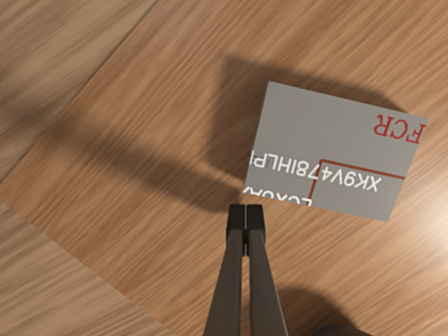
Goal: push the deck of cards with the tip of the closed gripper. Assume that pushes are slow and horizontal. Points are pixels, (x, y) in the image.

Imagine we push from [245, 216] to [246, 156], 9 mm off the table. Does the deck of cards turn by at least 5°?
Yes.
